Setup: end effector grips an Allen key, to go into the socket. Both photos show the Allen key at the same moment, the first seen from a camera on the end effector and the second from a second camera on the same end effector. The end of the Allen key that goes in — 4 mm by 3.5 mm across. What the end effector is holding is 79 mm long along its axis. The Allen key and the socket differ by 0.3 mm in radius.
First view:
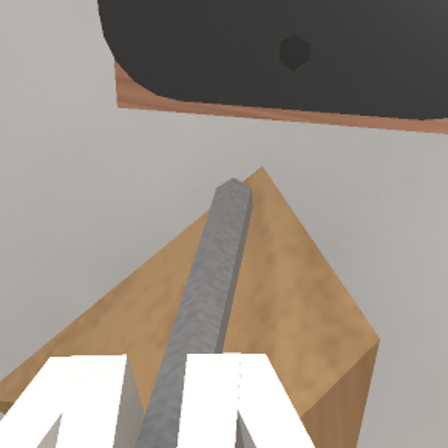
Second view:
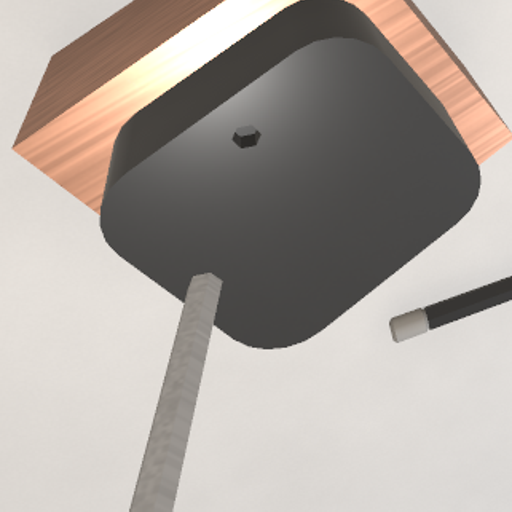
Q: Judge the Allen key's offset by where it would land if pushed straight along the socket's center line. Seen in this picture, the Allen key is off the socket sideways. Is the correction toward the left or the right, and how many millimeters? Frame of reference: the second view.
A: Toward the right, 6.2 mm

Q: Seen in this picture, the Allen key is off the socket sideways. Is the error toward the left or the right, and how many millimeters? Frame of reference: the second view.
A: Toward the left, 6.2 mm

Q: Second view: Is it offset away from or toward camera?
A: Toward

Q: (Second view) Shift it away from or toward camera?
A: Away

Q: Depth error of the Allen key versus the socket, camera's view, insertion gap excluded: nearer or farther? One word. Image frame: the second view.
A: nearer

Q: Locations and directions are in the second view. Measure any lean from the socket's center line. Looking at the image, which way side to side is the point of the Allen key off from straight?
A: Right

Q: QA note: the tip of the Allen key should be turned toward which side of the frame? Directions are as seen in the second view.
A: Left

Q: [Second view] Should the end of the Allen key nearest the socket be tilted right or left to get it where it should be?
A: left

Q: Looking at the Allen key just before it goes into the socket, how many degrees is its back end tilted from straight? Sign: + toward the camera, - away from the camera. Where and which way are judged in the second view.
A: -5°

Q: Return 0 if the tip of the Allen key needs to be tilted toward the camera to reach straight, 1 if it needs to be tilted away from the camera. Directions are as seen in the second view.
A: 1

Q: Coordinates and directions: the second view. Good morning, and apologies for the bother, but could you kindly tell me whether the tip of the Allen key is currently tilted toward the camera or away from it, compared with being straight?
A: Toward
